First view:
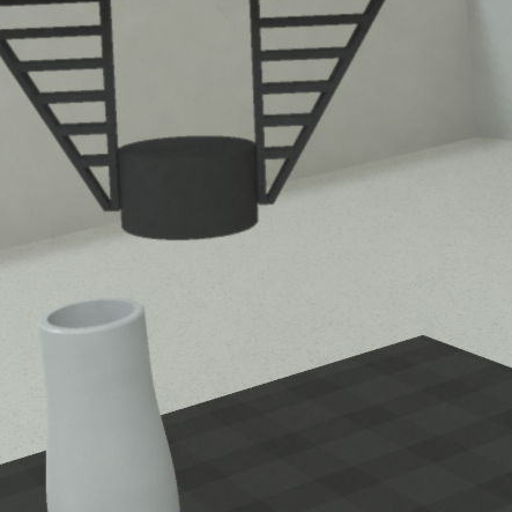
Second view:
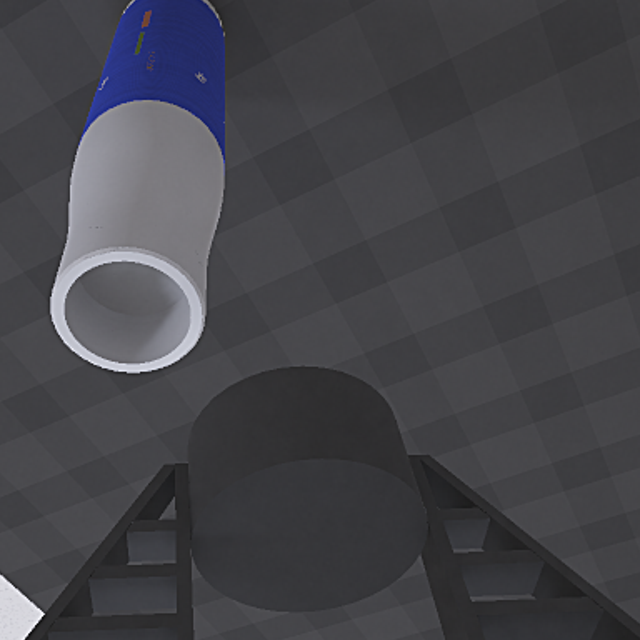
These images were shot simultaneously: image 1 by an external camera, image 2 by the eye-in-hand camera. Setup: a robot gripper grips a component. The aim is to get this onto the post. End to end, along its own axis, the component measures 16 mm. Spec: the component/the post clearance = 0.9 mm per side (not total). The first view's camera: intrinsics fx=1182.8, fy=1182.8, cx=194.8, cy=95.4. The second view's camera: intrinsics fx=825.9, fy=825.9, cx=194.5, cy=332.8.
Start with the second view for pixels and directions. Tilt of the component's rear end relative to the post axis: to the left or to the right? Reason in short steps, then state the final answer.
Leading end at [292, 445]
10 mm back along its center line: [302, 504]
If it were straight, that would be at [297, 504]
The difference has a component of 4.9 px to the right
At about 8.25 px/mm, that's 4.9 / 8.25 = 0.6 mm
Its rear end leans asin(0.6 / 10) = 3° that way, so its leading end points to the left
=> right

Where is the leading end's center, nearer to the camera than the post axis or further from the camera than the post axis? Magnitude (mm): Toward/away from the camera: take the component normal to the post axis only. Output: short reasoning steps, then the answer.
The second view: leading end at [292, 445], post at [127, 315]
The first view: leading end at [189, 223], post at [90, 313]
Let g be the gap along the axis, d the offset away from the second view's camera, and s the offset to the right in the second view
s ≈ 23.1 mm
In the second view it looks 13.5 mm out along the axis: 0.6 g + 0.79 d - 0.13 s = 13.5
In the first view it looks 14.8 mm out along the axis: 0.96 g - 0.28 d - 0.05 s = 14.8
Solving: g = 18.6 mm, d = 6.8 mm
=> further, 6.8 mm

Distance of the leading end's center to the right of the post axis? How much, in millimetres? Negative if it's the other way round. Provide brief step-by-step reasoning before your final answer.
Leading end at [292, 445], post at [127, 315]
Gap along the axis ≈ 18.6 mm
Pushed straight on, it lands at [284, 356]
Its miss has a component of 157.4 px to the right
Scale that way ≈ 6.82 px/mm
Offset = 157.4 / 6.82 = 23.1 mm
=> 23.1
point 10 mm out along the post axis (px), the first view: [85, 267]
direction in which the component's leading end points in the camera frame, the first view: [0.04, 0.99, 0.12]
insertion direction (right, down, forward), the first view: [0.10, 0.99, 0.12]
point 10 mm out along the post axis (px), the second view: [120, 358]
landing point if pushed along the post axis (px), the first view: [199, 313]
